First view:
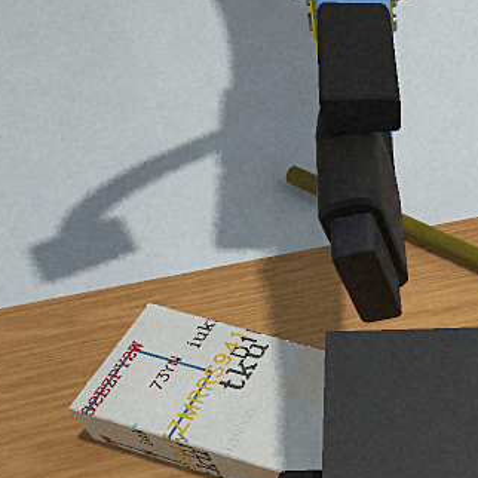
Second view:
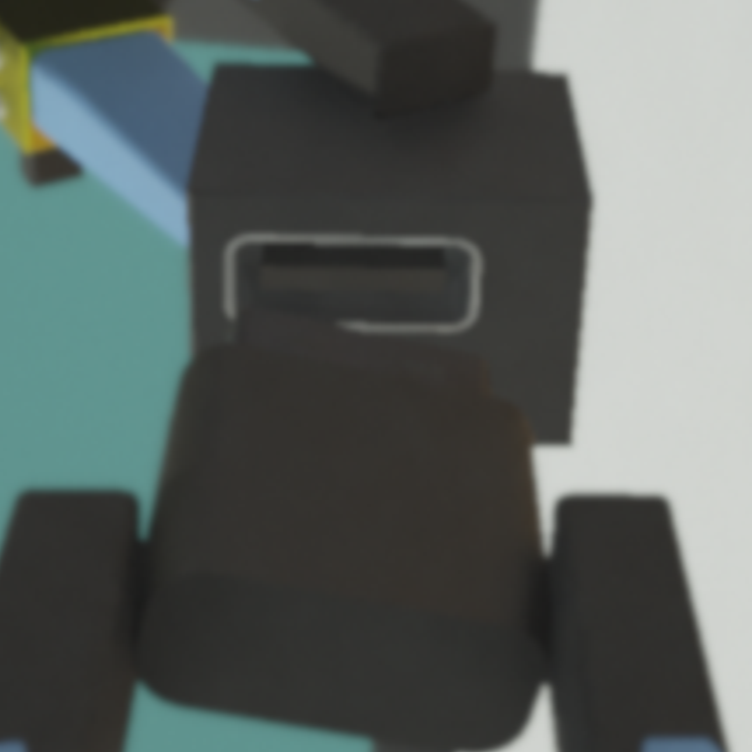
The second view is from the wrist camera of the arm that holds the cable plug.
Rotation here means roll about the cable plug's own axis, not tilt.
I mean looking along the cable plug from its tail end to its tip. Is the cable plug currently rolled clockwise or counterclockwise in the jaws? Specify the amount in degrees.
Clockwise, 13°
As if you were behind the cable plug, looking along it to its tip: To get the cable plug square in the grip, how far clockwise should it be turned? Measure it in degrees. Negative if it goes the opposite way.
-13
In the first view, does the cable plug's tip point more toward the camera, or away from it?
Toward
